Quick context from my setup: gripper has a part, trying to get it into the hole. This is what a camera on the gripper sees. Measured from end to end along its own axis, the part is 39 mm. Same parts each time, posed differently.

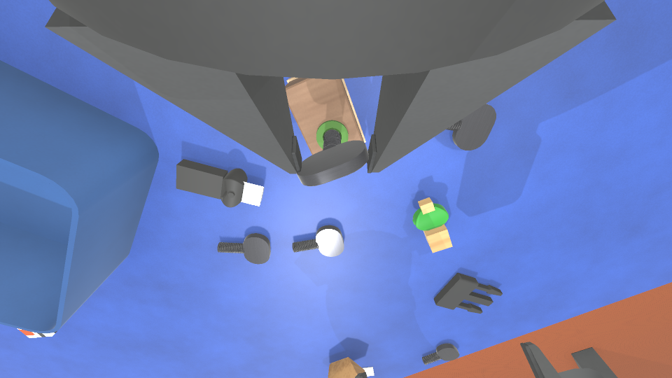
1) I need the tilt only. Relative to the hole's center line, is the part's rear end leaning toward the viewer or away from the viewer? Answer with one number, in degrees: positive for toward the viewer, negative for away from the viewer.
0
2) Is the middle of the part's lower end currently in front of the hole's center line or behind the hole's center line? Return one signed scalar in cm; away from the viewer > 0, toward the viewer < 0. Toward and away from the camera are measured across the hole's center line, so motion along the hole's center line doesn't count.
0.00
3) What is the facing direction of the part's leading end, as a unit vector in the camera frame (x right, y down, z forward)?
[-0.01, -0.51, 0.86]

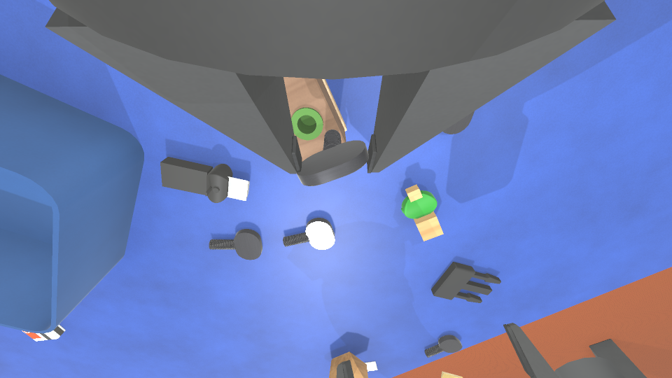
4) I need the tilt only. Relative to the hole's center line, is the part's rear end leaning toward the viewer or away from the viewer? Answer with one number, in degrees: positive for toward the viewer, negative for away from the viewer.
0
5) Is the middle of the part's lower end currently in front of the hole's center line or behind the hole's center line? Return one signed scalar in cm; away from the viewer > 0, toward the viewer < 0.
0.34
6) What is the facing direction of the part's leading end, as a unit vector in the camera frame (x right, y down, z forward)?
[-0.01, -0.51, 0.86]

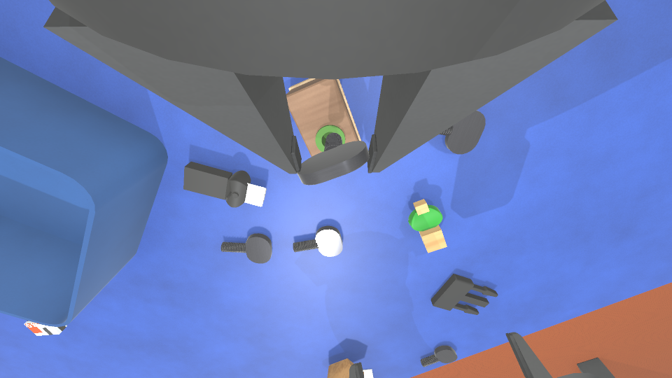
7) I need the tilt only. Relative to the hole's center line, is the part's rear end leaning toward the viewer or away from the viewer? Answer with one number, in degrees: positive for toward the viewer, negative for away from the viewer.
2
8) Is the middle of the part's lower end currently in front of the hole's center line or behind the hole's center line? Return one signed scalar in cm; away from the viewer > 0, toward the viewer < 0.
-0.28
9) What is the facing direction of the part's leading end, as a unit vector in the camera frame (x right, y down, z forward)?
[0.01, -0.45, 0.89]

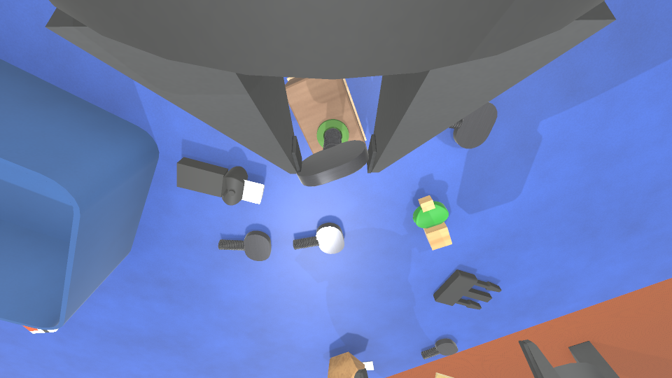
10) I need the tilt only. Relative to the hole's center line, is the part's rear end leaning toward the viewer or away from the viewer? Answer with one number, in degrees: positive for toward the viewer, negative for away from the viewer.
0
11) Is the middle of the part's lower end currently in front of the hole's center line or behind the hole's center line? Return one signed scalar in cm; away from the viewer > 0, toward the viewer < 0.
-0.01
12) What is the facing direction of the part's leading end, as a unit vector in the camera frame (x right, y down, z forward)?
[0.00, -0.53, 0.85]

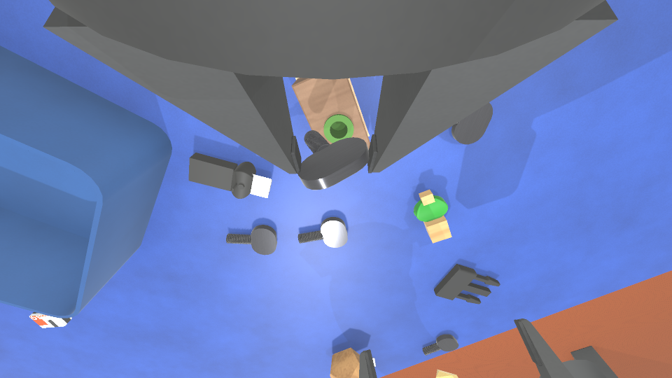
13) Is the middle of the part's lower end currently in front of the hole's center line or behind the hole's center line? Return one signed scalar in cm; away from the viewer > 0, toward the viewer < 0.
0.12
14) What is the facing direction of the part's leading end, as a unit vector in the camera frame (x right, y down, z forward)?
[-0.36, -0.48, 0.80]
